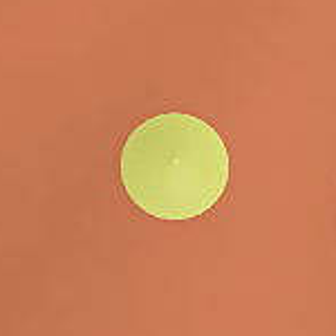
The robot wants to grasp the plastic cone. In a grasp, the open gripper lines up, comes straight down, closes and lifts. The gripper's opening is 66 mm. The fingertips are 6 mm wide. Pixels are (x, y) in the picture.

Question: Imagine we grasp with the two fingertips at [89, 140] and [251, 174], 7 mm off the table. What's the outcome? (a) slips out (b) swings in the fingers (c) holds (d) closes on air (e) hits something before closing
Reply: a
